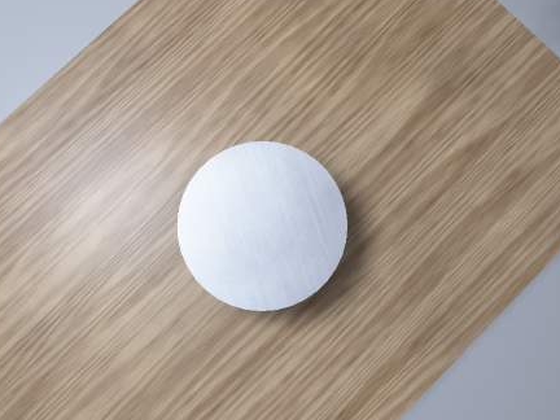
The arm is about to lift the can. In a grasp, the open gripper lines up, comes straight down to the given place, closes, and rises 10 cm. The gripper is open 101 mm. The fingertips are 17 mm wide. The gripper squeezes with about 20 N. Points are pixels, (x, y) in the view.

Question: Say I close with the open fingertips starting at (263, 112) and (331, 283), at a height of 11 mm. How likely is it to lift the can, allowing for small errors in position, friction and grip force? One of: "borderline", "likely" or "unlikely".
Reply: borderline
